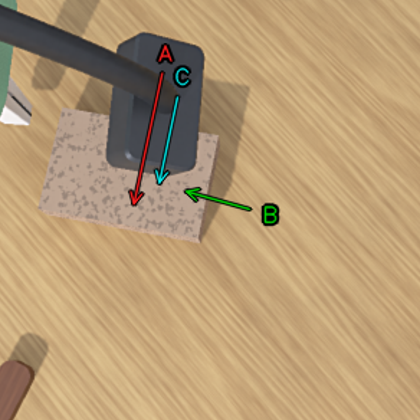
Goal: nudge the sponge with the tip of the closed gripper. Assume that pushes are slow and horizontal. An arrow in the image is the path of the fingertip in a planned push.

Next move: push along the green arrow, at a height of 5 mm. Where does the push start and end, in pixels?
From [249, 209] to [186, 191]

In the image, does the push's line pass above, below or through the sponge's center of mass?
Through it

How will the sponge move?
It slides along with almost no turn.
